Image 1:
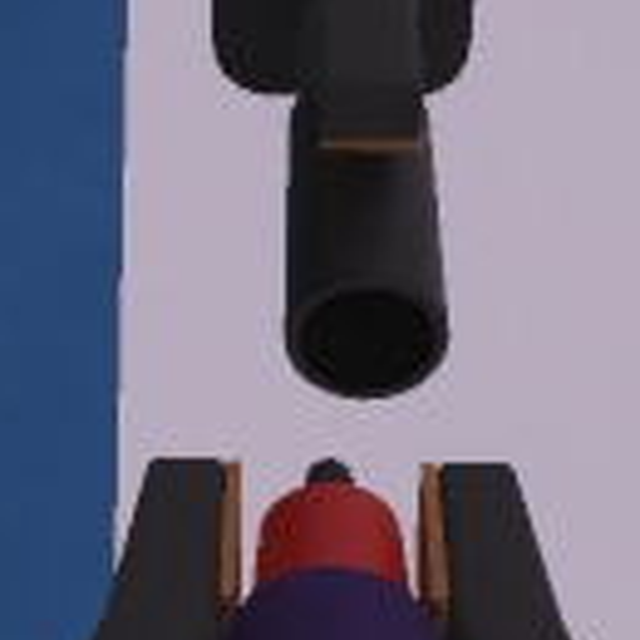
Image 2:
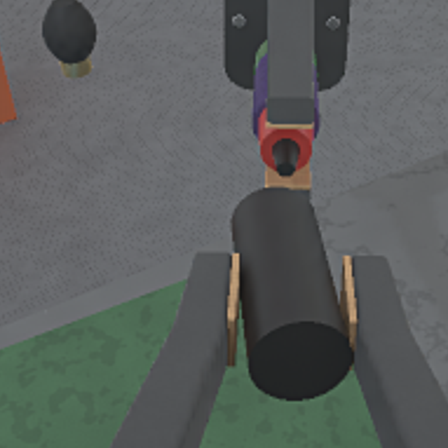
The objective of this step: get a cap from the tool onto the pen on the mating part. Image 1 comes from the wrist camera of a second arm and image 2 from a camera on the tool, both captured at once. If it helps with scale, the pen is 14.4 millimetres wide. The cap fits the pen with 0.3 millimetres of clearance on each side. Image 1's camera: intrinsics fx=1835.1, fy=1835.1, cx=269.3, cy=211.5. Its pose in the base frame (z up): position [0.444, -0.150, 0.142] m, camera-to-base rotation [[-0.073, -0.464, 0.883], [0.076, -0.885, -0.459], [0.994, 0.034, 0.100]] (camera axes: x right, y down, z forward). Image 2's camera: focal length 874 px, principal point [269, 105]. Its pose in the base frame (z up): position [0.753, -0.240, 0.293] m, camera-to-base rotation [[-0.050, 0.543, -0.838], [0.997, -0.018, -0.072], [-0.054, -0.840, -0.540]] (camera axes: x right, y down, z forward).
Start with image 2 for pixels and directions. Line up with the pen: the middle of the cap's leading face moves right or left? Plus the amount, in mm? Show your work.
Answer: Leading end at [273, 221], pen at [286, 170]
Gap along the axis ≈ 27.6 mm
Pushed straight on, it lands at [274, 154]
Its miss has a component of 11.5 px left
Scale that way ≈ 4.18 px/mm
Offset = 11.5 / 4.18 = 2.8 mm
Answer: Right, 2.8 mm
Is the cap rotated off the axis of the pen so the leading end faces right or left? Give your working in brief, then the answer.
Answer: Leading end at [273, 221]
30 mm back along its center line: [292, 318]
If it were straight, that would be at [271, 318]
The difference has a component of 20.8 px right
At about 5.55 px/mm, that's 20.8 / 5.55 = 3.7 mm
Its back end leans asin(3.7 / 30) = 7° that way, so its leading end points left
Answer: Left
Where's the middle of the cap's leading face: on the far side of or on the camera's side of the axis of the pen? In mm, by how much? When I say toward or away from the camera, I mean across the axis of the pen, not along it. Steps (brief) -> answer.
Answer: Image 2: leading end at [273, 221], pen at [286, 170]
Image 1: leading end at [366, 340], pen at [329, 477]
Let g be the gap along the axis, d the offset away from image 2's camera, and s the offset to the right in image 2
s ≈ -2.8 mm
In image 2 it looks 10.8 mm out along the axis: 0.53 g + 0.85 d + 0.01 s = 10.8
In image 1 it looks 4.3 mm across the axis (right is positive): -1.0 d + 0.05 s = 4.3
Solving: g = 27.6 mm, d = -4.4 mm
Answer: Camera's side, 4.4 mm
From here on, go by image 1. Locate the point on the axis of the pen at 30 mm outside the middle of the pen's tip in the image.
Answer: [326, 306]
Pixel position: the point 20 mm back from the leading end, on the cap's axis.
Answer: [362, 228]
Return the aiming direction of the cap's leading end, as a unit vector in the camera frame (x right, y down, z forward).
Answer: [-0.02, 0.60, -0.80]
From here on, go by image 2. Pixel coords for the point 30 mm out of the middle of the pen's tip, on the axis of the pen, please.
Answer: [286, 245]
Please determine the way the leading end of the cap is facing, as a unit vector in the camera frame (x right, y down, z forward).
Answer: [-0.11, -0.46, 0.88]
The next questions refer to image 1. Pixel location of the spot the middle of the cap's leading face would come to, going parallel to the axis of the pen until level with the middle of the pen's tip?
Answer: [374, 501]
